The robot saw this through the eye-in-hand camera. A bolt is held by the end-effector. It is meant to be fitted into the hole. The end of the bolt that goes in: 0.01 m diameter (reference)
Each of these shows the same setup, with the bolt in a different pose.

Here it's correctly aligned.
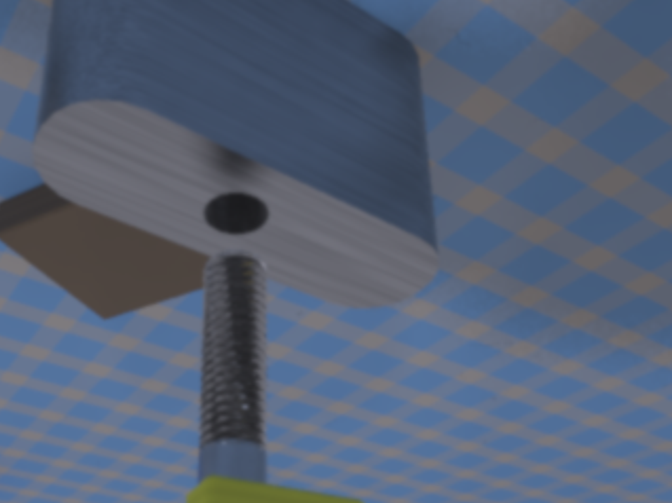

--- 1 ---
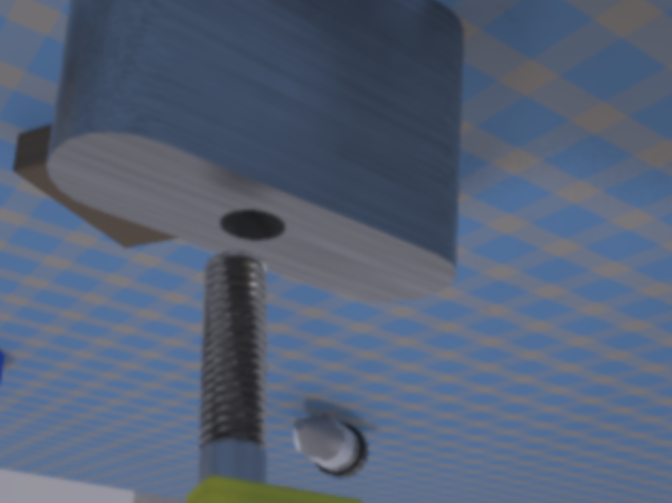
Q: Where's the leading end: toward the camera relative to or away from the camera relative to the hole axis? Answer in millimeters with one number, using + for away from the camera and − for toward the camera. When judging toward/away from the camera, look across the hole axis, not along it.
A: -0.7
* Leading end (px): (235, 267)
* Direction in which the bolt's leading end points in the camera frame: [0.01, -0.92, 0.39]

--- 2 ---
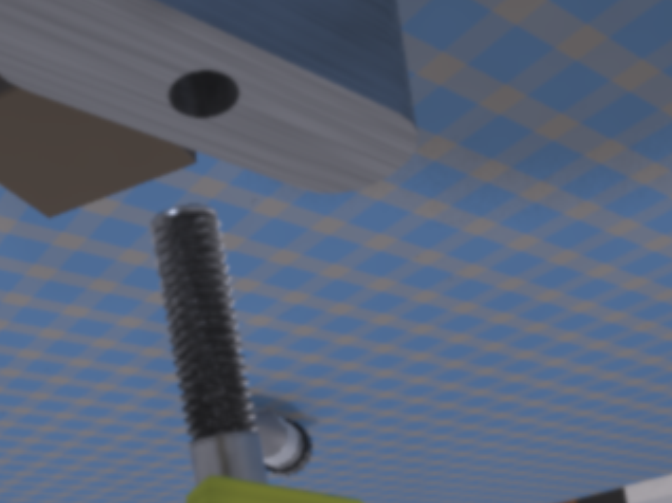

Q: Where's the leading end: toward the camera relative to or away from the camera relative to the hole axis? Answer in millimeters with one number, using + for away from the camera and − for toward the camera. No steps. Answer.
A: -1.4
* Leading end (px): (183, 218)
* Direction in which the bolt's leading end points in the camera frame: [-0.18, -0.98, 0.11]

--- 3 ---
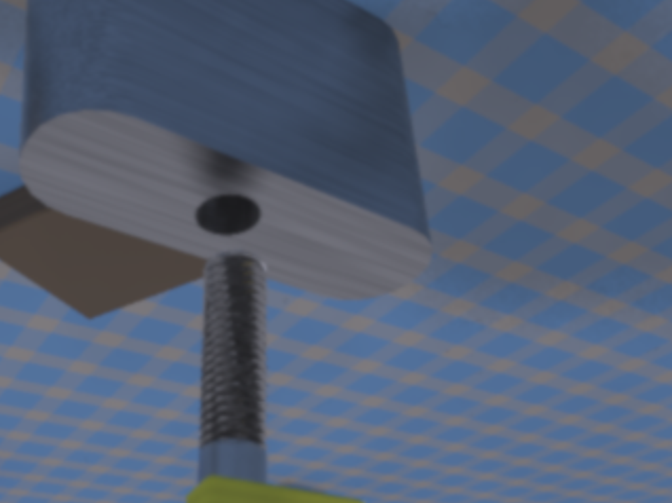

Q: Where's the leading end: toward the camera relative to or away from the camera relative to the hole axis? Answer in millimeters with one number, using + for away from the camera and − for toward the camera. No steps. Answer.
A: 1.3
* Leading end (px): (235, 267)
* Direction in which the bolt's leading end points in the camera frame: [0.01, -0.92, 0.39]

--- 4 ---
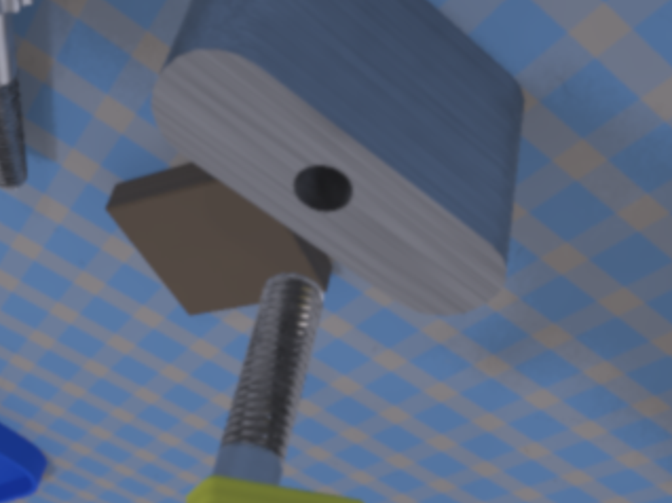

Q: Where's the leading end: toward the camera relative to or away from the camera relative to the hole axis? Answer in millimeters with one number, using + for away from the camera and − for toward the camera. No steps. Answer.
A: -0.1
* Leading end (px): (294, 292)
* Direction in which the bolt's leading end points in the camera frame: [0.23, -0.85, 0.47]
